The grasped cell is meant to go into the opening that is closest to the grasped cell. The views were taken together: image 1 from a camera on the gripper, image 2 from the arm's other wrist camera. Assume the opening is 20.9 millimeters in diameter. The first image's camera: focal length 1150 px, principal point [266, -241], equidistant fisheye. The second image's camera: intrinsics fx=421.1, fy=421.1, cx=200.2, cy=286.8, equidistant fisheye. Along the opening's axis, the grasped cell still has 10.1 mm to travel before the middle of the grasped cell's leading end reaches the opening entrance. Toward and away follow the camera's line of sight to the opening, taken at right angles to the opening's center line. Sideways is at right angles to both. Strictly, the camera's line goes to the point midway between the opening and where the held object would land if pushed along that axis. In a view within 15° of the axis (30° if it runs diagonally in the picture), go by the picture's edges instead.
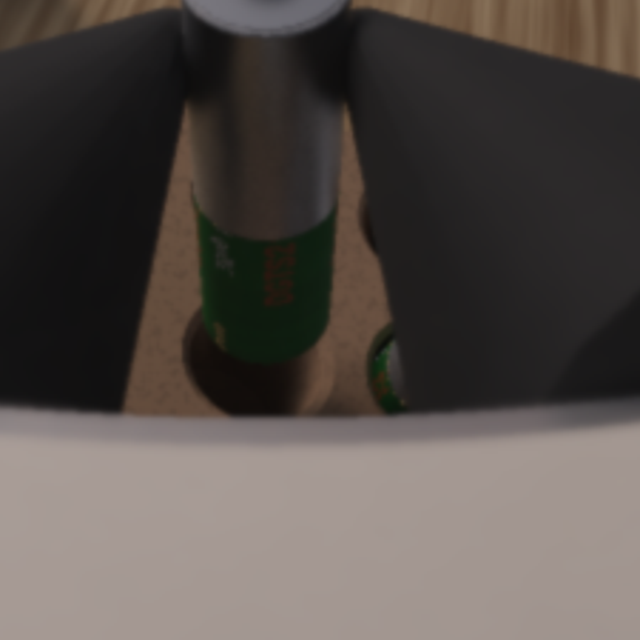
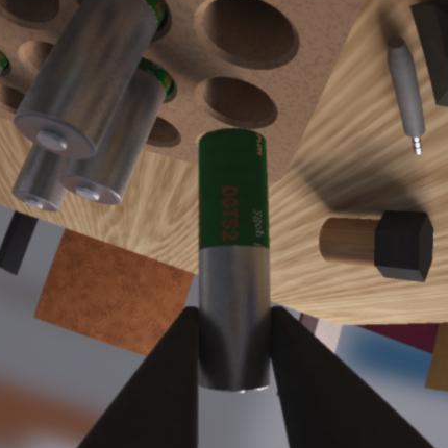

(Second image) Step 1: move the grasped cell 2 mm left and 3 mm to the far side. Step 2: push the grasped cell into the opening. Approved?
Not yet. That move goes the wrong way. Swing the grasped cell's rear end 18° left and 4° to the near side, pivoting on its tip. Move the grasped cell 2 mm left and 3 mm to the near side. Then slide it straight in.

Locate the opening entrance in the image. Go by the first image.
[259, 358]

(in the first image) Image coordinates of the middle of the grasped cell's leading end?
[266, 311]

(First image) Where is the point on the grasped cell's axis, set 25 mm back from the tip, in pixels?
[266, 208]

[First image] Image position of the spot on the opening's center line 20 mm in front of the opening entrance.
[303, 301]

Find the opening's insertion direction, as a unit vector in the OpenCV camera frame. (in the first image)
[-0.31, 0.78, 0.55]

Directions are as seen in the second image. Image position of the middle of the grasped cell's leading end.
[232, 141]

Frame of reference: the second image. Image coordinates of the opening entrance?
[235, 104]

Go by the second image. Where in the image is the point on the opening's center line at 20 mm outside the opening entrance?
[214, 164]

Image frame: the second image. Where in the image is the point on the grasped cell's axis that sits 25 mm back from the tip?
[234, 230]

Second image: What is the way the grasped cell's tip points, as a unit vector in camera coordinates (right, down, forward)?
[0.00, -1.00, 0.07]

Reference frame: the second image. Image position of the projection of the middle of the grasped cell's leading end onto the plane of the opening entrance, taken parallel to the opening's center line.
[242, 112]

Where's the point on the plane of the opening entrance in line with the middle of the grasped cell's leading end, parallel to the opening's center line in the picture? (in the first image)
[245, 339]
